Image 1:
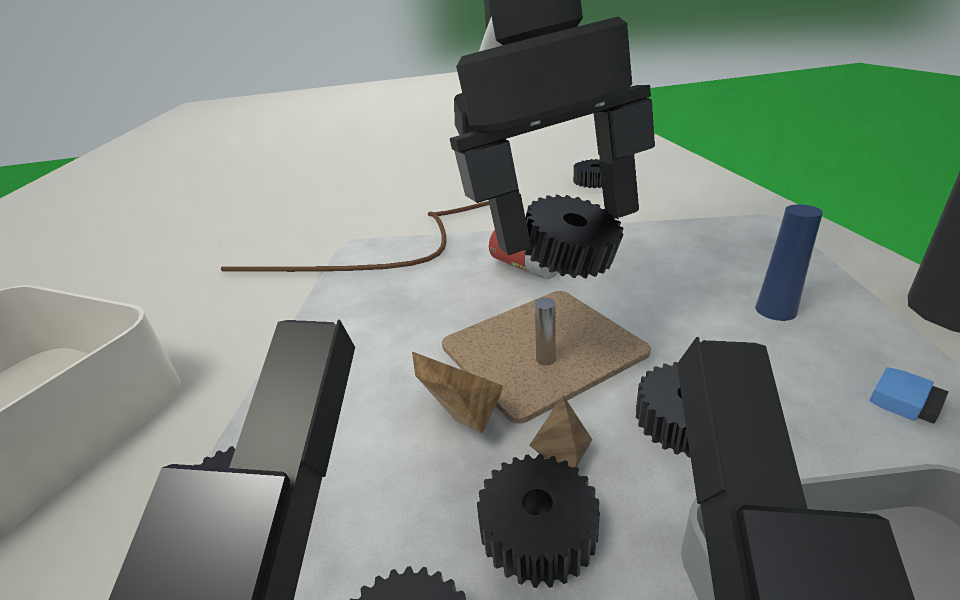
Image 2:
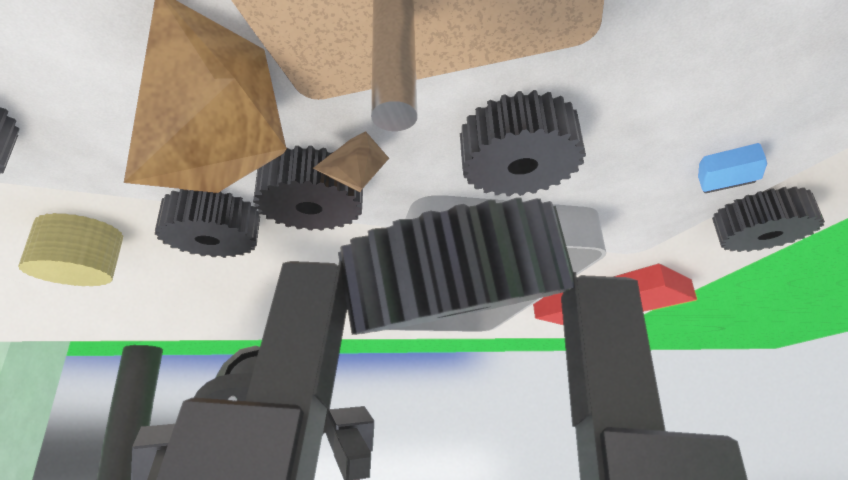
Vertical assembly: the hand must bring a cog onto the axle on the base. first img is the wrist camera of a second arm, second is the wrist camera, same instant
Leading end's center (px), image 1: x=566, y=248
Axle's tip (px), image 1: x=545, y=303
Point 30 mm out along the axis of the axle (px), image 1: x=544, y=259
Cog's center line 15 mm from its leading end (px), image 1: x=573, y=226
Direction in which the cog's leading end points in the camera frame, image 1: [-0.14, 0.75, 0.65]
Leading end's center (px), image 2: x=446, y=235
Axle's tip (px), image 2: x=394, y=117
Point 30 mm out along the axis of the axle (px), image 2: x=395, y=214
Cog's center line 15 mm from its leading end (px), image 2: x=459, y=294
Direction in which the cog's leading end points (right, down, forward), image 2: [-0.20, -0.96, 0.20]
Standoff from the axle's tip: 35.0 mm
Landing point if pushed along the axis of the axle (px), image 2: x=439, y=121
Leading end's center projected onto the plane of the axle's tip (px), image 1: x=565, y=300
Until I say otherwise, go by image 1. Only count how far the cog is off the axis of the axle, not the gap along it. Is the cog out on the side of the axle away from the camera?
Yes
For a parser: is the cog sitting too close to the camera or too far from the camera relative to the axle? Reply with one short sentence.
It is too far from the camera.
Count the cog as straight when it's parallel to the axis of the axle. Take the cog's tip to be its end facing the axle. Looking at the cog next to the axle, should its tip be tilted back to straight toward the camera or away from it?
Its tip should be tilted back toward the camera.
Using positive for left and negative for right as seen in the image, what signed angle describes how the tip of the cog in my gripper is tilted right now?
14°
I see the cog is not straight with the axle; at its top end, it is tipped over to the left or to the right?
It is tipped to the right.
